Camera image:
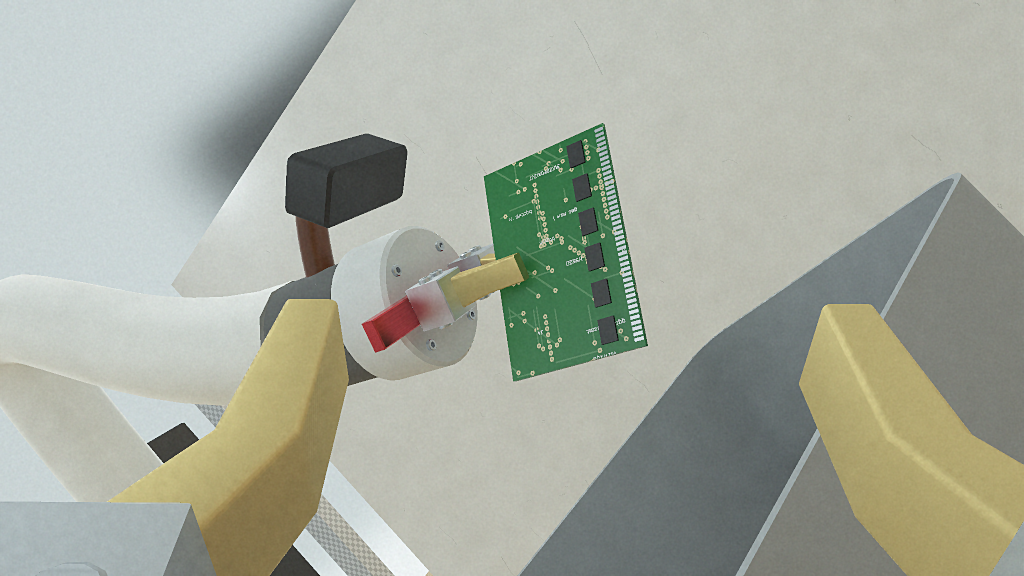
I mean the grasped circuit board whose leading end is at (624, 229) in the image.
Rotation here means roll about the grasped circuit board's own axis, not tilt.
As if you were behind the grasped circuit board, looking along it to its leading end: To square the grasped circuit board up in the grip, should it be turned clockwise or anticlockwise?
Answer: Clockwise
